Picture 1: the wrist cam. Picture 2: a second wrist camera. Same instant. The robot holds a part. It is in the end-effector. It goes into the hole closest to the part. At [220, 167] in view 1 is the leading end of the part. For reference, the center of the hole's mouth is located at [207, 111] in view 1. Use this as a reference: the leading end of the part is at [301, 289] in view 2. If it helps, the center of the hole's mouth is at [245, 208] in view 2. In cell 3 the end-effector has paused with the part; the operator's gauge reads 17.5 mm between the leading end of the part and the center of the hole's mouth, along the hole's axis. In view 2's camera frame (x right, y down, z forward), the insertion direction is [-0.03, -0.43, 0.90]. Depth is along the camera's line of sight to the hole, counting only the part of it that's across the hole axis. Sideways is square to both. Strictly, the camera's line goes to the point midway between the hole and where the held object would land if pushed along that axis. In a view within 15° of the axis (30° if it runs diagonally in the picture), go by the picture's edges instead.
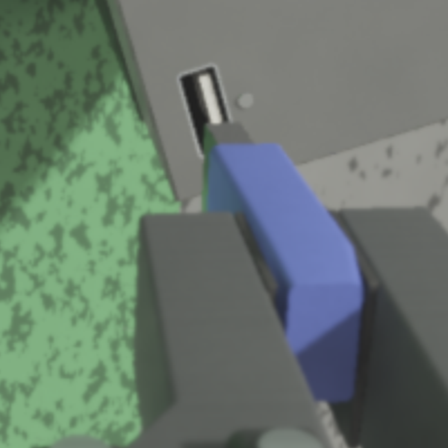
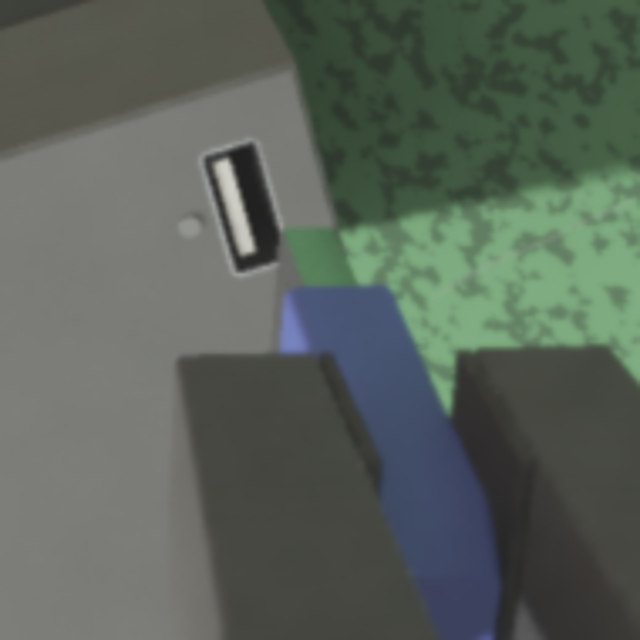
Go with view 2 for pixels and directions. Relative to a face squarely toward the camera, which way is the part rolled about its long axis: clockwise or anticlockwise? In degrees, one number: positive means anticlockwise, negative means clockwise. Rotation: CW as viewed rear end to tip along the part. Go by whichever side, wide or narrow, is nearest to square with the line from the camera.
-21.7
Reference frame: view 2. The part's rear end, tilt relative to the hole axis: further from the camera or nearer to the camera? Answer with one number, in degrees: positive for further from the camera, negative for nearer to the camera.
2.8
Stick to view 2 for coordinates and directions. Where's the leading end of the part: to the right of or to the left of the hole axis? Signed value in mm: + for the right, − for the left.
2
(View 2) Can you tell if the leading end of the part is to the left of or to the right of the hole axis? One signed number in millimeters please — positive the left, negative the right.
-2
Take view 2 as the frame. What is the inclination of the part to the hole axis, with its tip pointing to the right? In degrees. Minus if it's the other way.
1.4
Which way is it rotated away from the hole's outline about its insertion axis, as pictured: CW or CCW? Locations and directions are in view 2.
CW
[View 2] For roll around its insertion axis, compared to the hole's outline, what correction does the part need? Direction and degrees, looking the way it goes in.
Counterclockwise 17.4°
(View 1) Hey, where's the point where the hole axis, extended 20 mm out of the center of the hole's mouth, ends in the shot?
[238, 171]
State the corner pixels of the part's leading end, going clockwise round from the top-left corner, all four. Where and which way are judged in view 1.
[204, 122], [241, 121], [236, 211], [200, 212]
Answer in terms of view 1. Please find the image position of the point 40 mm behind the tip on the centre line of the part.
[305, 314]
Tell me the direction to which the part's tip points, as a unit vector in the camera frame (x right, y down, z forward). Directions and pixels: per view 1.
[-0.03, -0.33, 0.94]
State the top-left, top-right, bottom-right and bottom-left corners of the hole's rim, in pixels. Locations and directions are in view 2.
[201, 156], [255, 140], [288, 259], [236, 274]
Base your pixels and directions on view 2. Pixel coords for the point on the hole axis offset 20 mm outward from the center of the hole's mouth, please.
[286, 310]
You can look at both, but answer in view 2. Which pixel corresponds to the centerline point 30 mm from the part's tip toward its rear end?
[381, 504]
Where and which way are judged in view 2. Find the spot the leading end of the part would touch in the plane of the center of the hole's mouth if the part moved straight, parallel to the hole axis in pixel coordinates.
[264, 202]
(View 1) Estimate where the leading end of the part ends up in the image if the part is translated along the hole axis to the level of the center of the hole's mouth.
[195, 115]
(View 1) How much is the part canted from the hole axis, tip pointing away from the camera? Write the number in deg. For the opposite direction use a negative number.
2.8
